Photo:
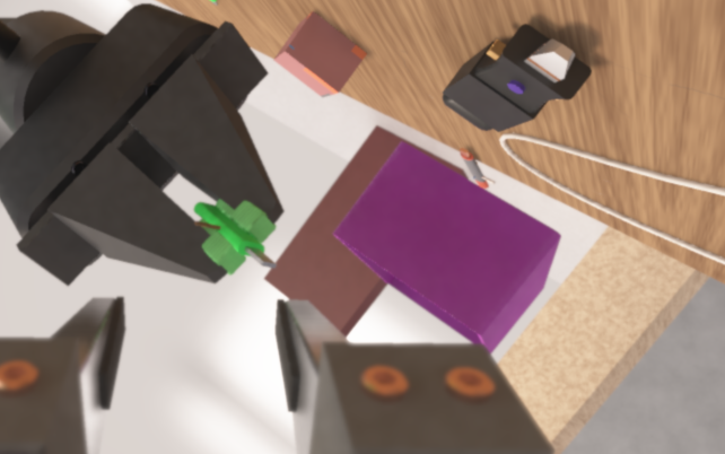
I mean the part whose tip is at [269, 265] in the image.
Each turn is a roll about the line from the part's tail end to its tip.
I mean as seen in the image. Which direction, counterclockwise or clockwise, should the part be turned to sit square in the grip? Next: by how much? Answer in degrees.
26° clockwise
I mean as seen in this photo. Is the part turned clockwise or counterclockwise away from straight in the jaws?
Counterclockwise
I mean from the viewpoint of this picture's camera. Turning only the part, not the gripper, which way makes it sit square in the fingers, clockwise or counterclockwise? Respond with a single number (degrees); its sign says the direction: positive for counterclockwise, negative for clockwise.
-26
